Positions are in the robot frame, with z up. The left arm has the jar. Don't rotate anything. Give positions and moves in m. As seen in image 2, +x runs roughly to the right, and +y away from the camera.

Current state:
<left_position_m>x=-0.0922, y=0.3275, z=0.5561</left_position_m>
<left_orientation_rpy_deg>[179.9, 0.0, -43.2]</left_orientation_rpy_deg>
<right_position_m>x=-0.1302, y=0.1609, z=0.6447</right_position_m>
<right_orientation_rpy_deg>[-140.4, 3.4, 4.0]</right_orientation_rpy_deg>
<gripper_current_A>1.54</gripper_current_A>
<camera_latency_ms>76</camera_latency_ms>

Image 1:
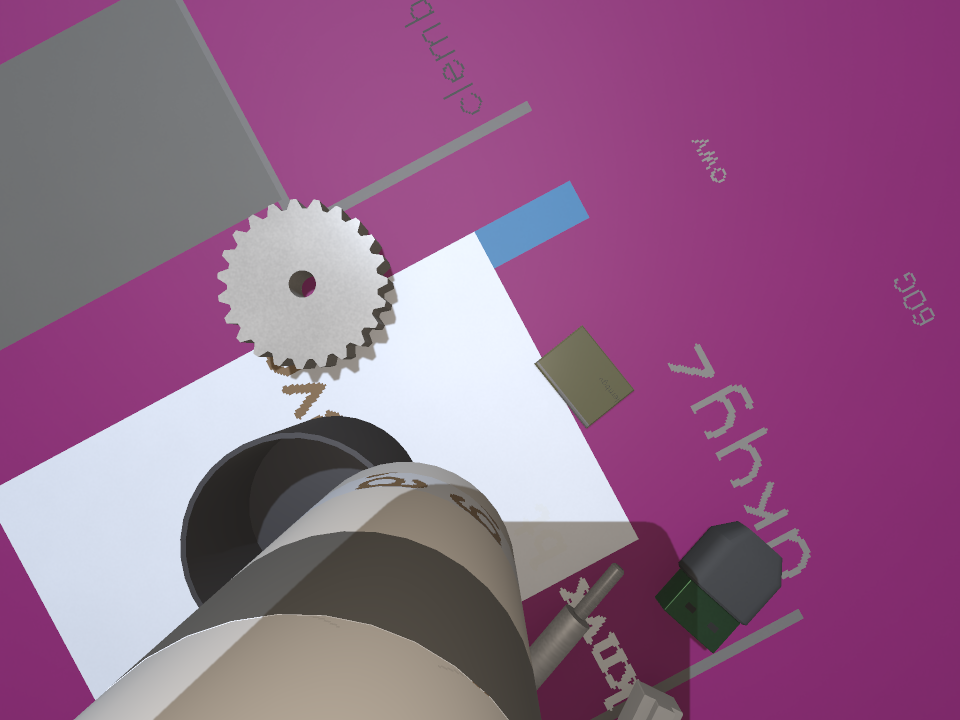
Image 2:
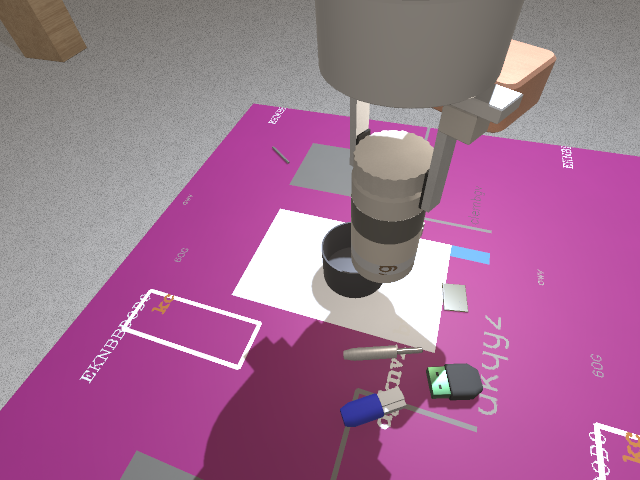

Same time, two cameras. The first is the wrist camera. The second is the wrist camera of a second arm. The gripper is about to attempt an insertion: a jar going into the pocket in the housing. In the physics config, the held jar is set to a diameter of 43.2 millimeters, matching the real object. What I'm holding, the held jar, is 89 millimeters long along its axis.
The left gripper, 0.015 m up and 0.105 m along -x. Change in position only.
x=-0.1050, y=0.0000, z=0.0150

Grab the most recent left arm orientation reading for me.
[179.9, 0.0, -43.2]

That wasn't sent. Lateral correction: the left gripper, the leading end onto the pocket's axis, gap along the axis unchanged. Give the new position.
x=-0.1113, y=0.3460, z=0.5561
